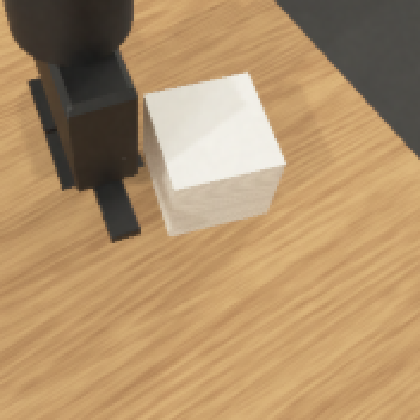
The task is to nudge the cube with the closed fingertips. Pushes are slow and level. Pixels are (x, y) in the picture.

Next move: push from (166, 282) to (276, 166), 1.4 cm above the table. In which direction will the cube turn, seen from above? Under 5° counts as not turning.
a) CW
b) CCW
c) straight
b
